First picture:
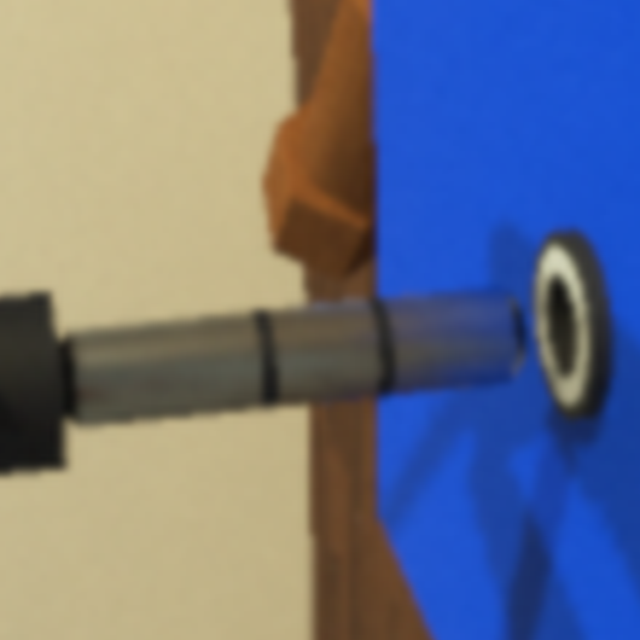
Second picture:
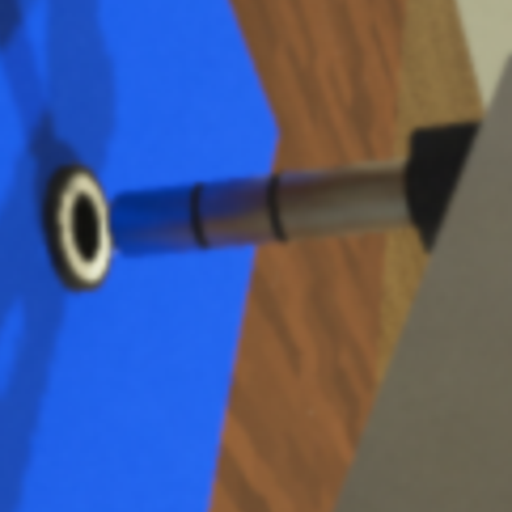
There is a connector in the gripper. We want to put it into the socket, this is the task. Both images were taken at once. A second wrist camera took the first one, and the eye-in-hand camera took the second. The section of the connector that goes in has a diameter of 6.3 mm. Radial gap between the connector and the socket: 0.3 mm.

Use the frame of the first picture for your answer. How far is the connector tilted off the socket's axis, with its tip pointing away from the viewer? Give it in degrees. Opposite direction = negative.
0
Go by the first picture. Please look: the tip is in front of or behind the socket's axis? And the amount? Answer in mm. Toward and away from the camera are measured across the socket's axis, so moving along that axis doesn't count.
in front, 0.3 mm
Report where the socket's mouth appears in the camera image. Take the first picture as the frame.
(561, 325)
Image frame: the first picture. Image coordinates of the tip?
(516, 333)
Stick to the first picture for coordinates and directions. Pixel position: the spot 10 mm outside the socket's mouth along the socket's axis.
(416, 340)
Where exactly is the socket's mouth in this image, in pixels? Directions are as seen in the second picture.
(85, 227)
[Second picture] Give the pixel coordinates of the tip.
(115, 226)
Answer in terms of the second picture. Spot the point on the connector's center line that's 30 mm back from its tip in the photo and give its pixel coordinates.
(422, 191)
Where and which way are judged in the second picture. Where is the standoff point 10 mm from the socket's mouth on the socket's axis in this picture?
(180, 217)
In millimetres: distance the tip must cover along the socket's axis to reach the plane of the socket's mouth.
3.3 mm
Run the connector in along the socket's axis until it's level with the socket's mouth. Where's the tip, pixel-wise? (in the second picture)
(84, 229)
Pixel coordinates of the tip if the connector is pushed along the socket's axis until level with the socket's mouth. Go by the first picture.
(563, 328)
